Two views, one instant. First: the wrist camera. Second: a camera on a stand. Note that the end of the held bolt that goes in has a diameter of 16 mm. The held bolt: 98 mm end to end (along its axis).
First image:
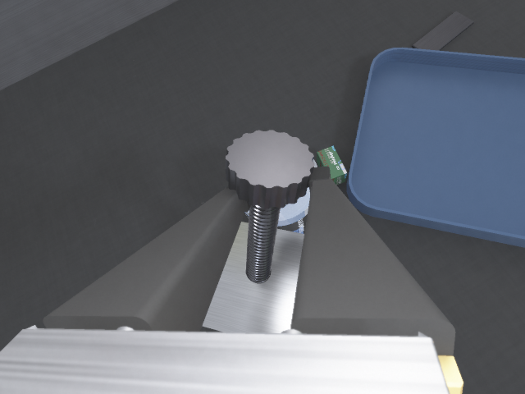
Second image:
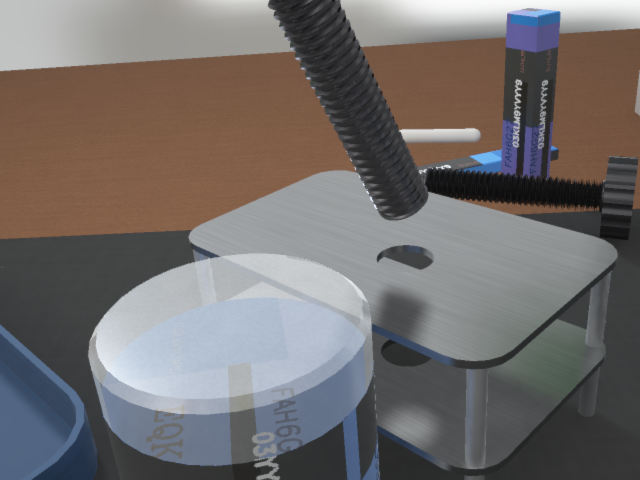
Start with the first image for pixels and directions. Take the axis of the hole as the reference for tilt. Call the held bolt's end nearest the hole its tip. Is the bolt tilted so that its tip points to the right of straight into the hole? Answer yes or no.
no
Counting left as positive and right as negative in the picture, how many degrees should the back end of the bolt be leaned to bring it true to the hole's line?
11°
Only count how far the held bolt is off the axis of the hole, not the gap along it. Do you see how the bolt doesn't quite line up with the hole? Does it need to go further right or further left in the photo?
It needs to go further left.
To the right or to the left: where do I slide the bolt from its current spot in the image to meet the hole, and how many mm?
To the left, 2 mm
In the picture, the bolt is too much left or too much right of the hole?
Too much right
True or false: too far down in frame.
True
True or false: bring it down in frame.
False
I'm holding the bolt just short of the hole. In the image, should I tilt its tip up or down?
Up
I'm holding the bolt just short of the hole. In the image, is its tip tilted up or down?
Down
